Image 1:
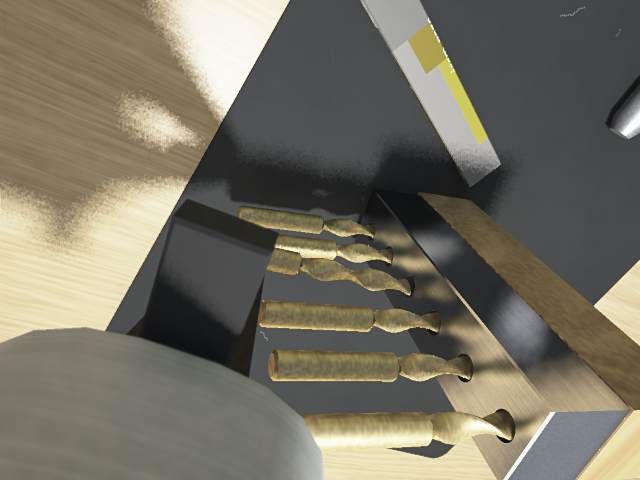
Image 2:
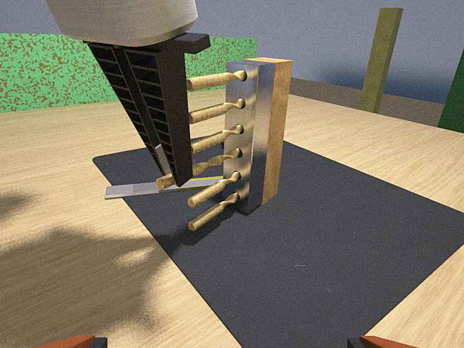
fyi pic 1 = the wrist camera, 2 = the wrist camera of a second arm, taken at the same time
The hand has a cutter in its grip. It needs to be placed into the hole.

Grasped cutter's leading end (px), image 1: (406, 286)
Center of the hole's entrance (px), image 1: (408, 286)
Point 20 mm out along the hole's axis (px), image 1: (366, 282)
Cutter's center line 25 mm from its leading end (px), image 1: (355, 276)
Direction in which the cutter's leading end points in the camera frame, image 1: [0.90, 0.21, 0.38]
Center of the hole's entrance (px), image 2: (238, 153)
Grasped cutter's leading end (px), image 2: (237, 152)
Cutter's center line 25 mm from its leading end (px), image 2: (219, 160)
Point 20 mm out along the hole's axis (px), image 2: (226, 159)
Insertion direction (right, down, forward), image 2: [0.57, -0.33, 0.75]
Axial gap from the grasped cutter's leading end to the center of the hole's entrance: 1.4 mm
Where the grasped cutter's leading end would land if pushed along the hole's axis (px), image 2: (238, 152)
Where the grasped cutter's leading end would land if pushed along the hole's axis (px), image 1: (409, 287)

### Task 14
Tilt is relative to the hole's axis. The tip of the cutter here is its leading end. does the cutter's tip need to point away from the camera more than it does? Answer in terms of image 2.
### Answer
yes

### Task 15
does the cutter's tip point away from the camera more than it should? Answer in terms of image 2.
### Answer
no

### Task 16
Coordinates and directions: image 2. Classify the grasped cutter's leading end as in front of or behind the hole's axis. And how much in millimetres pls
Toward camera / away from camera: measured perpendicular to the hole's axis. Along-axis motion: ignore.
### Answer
0.4 mm in front

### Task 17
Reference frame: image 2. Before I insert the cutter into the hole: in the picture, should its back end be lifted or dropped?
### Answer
Dropped

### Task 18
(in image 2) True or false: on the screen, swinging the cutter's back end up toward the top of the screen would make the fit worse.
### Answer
True

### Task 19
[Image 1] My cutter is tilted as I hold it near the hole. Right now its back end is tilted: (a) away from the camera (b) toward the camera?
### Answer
b

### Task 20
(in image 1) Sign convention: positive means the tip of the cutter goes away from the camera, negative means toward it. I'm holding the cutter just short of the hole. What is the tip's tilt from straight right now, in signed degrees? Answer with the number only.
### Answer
3

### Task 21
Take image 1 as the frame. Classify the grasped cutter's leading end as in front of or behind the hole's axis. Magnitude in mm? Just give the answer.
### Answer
1.0 mm in front
